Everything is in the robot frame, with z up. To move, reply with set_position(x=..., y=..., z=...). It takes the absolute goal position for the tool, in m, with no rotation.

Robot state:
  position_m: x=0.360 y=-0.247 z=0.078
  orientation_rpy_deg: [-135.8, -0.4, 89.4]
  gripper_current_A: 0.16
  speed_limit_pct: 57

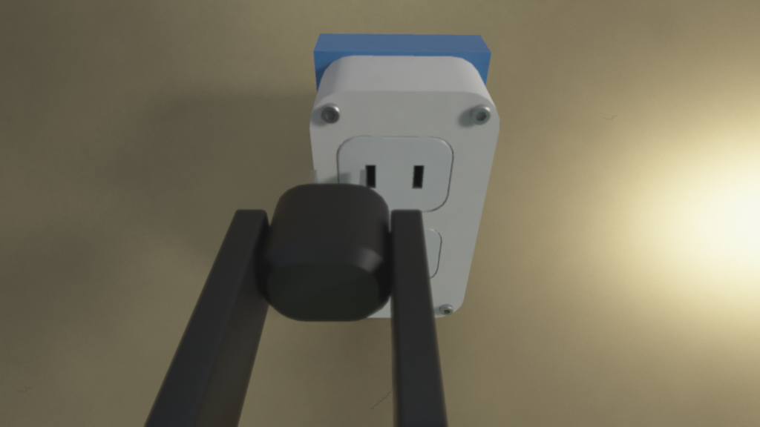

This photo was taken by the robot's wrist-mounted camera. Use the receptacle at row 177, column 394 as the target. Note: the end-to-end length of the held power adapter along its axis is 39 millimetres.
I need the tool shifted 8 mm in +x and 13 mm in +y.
set_position(x=0.368, y=-0.234, z=0.078)
